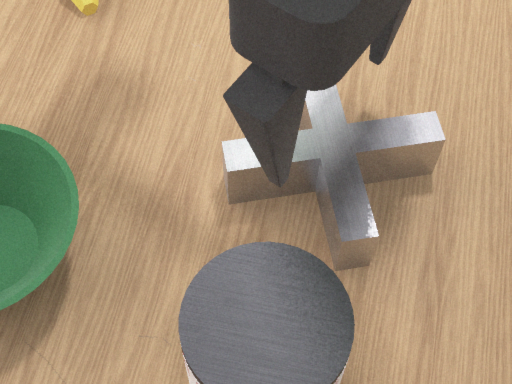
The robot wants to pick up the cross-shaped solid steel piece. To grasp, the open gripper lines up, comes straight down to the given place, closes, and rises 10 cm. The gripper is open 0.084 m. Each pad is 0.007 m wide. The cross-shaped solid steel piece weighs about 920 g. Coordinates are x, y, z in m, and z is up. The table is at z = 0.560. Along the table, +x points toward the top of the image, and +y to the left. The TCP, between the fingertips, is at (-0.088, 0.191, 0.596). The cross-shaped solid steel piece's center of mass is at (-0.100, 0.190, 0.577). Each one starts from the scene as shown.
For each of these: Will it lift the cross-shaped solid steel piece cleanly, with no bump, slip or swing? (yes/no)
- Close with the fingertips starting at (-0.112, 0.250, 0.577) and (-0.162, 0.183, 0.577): no
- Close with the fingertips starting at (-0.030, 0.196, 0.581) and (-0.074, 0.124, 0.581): no
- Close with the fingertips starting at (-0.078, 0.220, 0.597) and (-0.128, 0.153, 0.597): no
